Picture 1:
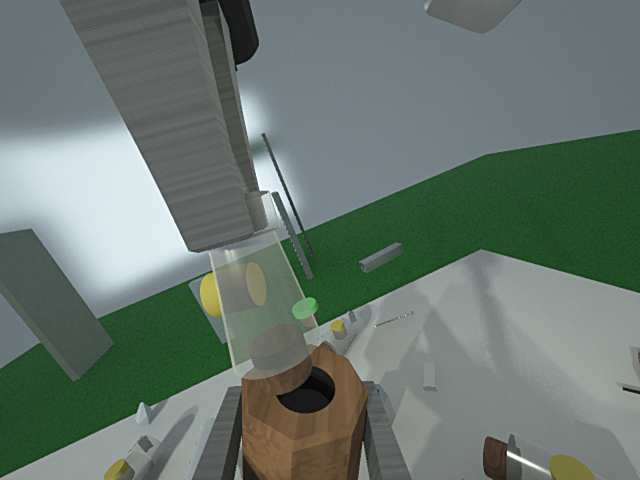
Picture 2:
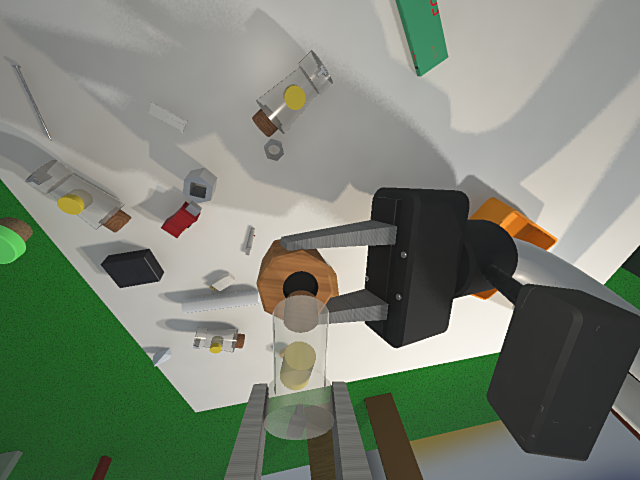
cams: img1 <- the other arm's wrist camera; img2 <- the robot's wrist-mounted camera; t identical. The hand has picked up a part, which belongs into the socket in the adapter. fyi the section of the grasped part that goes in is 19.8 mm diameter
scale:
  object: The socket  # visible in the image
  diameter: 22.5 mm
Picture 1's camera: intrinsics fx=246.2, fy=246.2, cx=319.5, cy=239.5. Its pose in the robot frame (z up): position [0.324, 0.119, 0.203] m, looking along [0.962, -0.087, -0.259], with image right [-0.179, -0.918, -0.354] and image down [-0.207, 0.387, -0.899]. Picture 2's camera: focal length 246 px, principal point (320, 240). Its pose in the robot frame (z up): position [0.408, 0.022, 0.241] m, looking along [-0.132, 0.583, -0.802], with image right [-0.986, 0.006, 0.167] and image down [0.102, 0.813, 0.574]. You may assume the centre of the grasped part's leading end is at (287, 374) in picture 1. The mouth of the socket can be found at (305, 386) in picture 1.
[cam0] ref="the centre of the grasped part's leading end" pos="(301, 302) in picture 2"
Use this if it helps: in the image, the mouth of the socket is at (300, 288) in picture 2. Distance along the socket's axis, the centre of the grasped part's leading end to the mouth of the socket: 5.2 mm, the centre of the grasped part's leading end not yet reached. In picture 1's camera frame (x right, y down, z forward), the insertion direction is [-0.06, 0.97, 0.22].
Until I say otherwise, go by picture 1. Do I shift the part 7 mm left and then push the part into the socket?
Not yet. That move goes the wrong way. Swing the part's tail end 19.0° right and 5.2° to the near side, pivoting on its tip. Shift the part 7 mm right. Then slide it straight in.
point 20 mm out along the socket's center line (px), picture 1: (308, 339)
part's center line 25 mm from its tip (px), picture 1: (267, 312)
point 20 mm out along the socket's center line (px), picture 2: (304, 301)
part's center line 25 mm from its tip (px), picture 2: (300, 335)
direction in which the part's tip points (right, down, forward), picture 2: [-0.06, -0.49, 0.87]
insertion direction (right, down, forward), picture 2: [-0.17, -0.18, 0.97]
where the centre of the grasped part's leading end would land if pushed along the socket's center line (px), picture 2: (300, 298)
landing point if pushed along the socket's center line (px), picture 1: (287, 386)

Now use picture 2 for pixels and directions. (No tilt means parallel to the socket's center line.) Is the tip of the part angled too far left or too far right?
Too far right

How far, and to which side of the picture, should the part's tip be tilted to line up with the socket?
9.3° to the left
